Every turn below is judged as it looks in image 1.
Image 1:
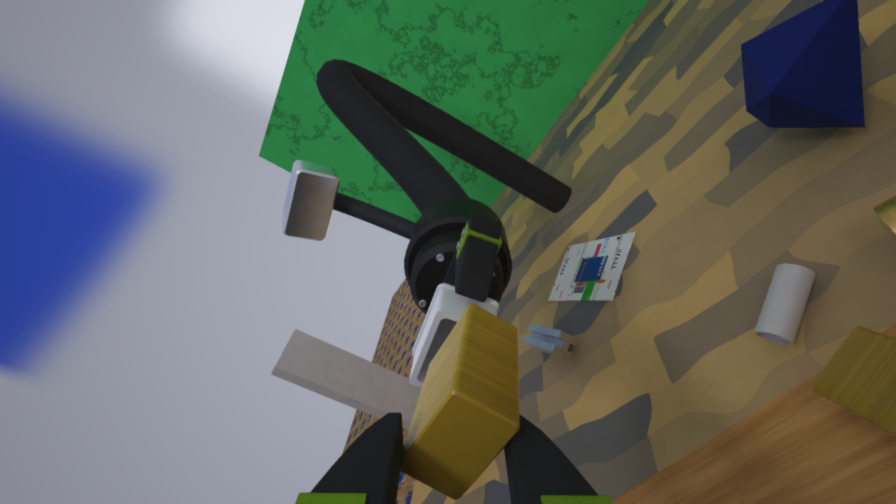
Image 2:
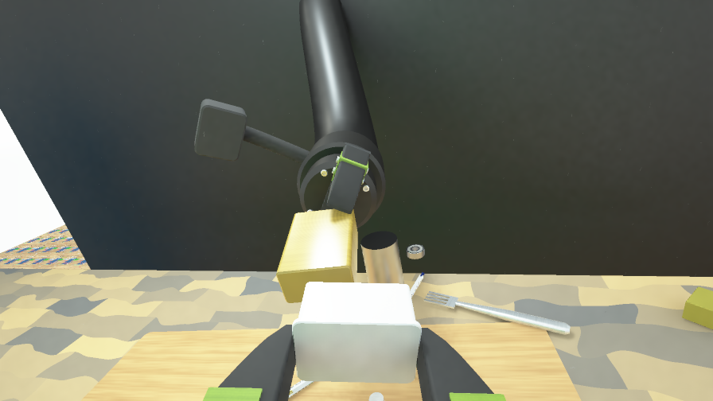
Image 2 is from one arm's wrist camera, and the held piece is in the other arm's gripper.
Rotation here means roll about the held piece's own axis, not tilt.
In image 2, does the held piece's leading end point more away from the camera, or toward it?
Toward
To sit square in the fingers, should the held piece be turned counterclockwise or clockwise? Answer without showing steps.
Counterclockwise
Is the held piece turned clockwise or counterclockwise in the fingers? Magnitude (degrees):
Clockwise, 29°
